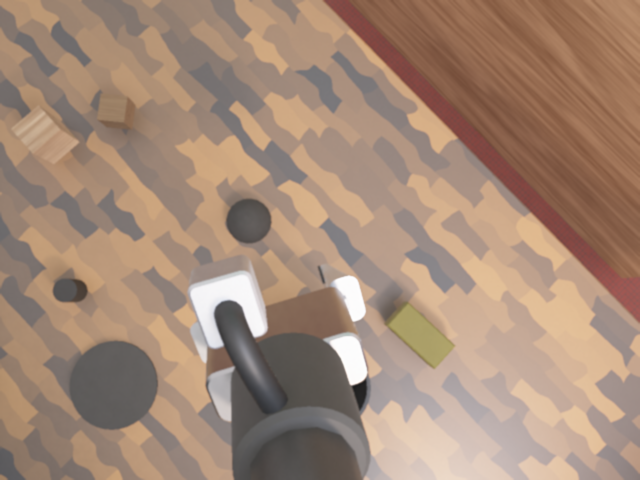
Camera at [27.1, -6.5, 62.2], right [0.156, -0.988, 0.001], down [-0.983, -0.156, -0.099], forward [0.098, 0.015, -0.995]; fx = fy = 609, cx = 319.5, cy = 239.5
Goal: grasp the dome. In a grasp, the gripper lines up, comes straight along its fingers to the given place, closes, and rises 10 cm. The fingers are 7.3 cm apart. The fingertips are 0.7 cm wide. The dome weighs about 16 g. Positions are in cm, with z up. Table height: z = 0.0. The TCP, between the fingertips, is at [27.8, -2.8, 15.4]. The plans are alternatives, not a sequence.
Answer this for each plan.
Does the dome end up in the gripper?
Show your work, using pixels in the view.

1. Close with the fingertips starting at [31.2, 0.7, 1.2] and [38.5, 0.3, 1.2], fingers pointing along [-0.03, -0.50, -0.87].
Open fingertips: [254, 248] and [270, 178]
Their height above the table: 1.2 cm
Way in: clear.
The fingers overlap it by 1.5 cm from their tips.
They meet a corner or a slope.
That's too steep for friction to hold.
Answer: No.

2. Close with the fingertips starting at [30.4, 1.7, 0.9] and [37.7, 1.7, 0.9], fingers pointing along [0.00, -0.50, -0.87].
Open fingertips: [244, 255] and [256, 184]
Their height above the table: 0.9 cm
Way in: clear.
The fingers overlap it by 1.6 cm from their tips.
Width at the pads: 4.3 cm
Once gripped, the pads press on it about 20° from head-on.
Weight: about 16 g
Center of mass: [248, 219]
The pads can hold that.
Answer: Yes.
